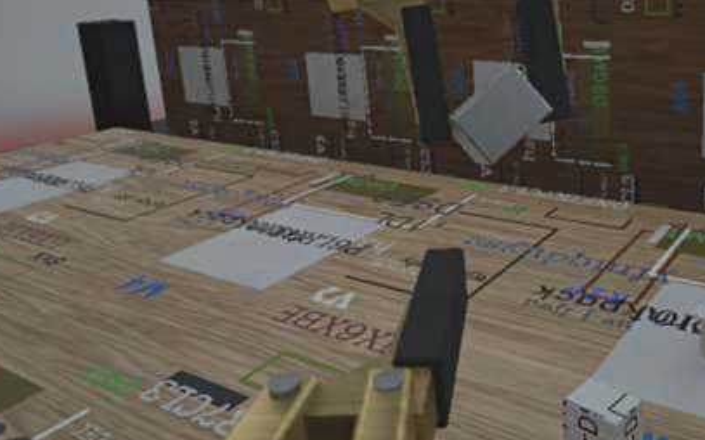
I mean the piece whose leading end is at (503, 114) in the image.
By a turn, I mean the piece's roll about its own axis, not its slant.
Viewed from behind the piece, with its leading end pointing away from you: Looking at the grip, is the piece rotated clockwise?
yes
